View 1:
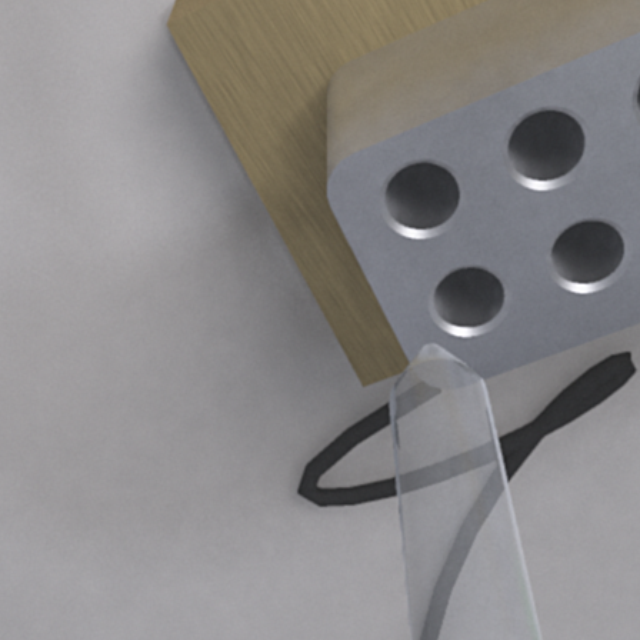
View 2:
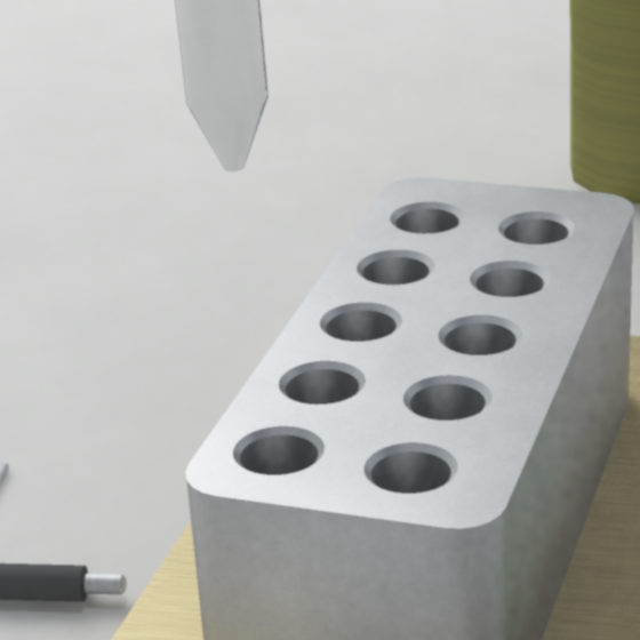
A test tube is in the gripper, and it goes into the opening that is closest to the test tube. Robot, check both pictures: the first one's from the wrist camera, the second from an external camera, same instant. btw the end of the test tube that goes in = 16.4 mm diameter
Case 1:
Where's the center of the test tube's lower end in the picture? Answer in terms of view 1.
(431, 353)
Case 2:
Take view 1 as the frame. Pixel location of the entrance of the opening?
(422, 199)
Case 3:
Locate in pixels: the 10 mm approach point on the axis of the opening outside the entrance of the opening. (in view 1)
(426, 219)
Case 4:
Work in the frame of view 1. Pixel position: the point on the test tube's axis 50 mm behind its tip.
(460, 545)
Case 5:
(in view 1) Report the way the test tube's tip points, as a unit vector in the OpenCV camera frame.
[0.00, -0.51, 0.86]
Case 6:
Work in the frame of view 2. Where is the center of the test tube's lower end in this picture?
(234, 167)
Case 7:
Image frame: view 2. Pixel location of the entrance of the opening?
(278, 450)
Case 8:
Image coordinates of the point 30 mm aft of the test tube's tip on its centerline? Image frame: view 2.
(219, 23)
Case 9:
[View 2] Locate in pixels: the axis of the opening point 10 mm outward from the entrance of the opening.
(275, 410)
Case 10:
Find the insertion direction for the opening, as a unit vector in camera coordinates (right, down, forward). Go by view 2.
[0.04, 0.87, 0.49]
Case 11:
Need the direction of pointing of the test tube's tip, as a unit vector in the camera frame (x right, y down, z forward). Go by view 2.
[0.06, 0.88, 0.47]
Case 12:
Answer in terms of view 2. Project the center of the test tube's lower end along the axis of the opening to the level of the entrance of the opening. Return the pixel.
(257, 452)
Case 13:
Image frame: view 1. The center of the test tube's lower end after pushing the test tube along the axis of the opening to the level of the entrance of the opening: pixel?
(408, 187)
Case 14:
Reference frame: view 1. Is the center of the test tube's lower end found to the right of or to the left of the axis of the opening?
Left
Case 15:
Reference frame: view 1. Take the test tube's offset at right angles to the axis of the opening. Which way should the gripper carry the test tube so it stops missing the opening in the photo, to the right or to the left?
It should carry it to the right.
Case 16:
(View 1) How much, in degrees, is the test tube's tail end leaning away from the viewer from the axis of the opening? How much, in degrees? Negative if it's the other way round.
-1
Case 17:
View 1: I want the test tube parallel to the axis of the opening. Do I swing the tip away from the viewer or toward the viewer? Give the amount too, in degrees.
Toward, 1°
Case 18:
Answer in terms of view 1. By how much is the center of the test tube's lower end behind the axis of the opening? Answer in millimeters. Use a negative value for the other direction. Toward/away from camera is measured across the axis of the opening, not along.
-3.5
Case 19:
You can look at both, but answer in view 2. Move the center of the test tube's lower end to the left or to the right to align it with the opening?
Right
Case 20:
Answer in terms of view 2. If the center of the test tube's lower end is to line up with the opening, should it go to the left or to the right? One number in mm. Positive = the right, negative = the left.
+4.5
